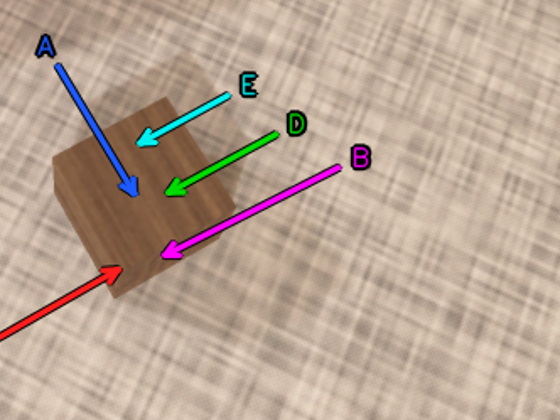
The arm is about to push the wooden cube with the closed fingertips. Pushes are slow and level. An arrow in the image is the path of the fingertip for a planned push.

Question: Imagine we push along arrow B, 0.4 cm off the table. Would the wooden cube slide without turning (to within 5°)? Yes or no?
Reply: No
